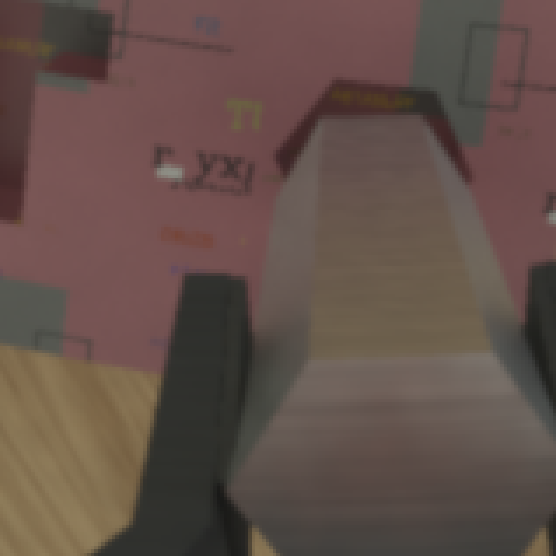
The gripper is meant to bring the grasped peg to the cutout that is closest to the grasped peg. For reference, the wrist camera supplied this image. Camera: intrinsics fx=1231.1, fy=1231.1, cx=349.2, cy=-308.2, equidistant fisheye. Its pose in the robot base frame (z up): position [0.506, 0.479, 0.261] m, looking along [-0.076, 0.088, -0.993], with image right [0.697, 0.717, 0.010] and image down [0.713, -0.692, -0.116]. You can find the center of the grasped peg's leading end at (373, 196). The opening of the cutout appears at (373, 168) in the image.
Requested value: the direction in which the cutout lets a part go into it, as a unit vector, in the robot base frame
[0.00, 0.00, -1.00]
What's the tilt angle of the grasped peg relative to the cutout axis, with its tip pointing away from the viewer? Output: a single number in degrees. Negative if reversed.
0
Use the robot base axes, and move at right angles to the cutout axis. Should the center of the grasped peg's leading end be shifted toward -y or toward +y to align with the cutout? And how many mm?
1 mm +y
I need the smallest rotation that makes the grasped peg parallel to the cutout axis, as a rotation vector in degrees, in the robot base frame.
[0, 0, 0]
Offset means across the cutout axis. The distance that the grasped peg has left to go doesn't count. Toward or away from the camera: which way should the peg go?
Toward the camera
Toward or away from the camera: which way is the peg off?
Away from the camera
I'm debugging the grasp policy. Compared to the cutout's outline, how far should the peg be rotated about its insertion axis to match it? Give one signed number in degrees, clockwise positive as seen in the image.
9°
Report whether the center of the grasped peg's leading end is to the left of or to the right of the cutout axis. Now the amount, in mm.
1 mm left
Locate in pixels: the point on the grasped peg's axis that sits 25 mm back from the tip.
(379, 253)
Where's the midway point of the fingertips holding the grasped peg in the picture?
(388, 326)
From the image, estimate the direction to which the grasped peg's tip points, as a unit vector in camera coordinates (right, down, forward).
[-0.01, 0.12, 0.99]
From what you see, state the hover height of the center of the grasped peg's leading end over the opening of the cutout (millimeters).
12
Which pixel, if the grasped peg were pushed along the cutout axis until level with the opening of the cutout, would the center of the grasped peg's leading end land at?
(371, 174)
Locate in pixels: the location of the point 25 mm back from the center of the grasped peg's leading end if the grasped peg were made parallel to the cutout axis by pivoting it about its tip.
(379, 253)
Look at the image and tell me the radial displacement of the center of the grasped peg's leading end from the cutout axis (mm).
1
